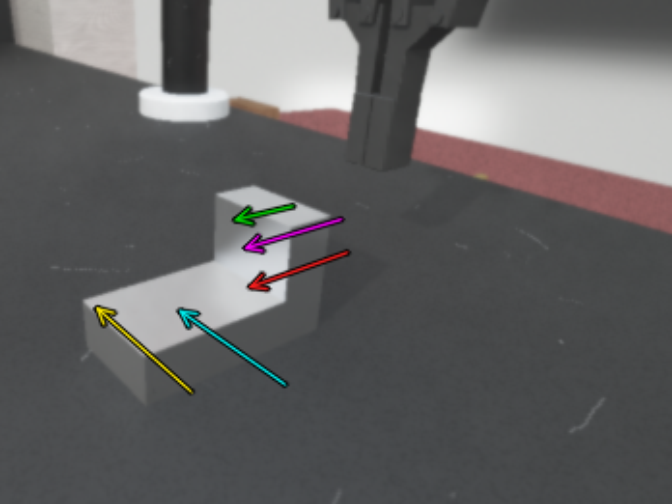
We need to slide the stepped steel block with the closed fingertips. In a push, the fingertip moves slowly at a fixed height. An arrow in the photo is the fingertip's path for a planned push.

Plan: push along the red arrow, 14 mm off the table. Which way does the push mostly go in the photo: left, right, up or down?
left

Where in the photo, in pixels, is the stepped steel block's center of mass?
(224, 294)

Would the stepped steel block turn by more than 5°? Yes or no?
No
